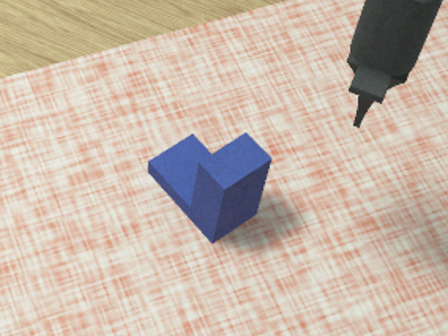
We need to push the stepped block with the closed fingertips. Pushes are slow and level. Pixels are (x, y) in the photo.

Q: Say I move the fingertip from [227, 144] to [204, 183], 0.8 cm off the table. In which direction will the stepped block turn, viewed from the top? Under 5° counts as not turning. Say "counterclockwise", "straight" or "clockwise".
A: counterclockwise
